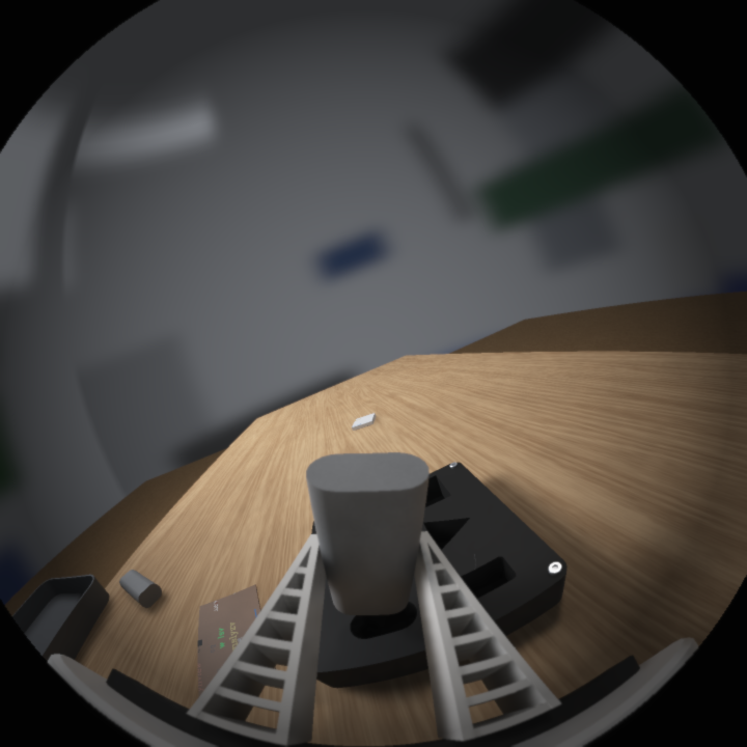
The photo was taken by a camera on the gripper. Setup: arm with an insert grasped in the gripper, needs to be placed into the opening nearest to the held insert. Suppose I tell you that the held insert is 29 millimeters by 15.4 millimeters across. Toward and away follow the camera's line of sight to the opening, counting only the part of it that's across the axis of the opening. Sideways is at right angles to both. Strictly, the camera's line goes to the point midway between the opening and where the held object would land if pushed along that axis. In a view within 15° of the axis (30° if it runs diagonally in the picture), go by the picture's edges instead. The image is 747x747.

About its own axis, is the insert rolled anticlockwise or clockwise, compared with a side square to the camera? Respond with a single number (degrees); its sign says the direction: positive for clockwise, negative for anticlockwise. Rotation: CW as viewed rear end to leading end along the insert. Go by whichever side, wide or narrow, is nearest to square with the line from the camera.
0

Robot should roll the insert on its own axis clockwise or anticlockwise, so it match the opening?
anticlockwise

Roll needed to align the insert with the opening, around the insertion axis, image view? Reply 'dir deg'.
ccw 7

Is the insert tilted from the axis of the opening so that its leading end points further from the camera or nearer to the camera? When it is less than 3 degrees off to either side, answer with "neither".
Further

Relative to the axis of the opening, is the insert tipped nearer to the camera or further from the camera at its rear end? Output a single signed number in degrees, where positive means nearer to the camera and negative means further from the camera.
17

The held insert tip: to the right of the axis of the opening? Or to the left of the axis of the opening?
Right

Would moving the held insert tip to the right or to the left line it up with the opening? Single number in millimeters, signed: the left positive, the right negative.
1.7

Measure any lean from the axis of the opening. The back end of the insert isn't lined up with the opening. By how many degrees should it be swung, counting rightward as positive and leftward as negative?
-14°
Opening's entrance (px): [382, 619]
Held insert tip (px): [370, 598]
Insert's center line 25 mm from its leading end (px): [370, 566]
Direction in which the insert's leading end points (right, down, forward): [0.02, 0.96, 0.26]
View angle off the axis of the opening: 35 degrees
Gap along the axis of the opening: 15.3 mm
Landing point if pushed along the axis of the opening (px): [384, 615]
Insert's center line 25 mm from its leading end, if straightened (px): [343, 561]
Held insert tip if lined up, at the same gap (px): [369, 603]
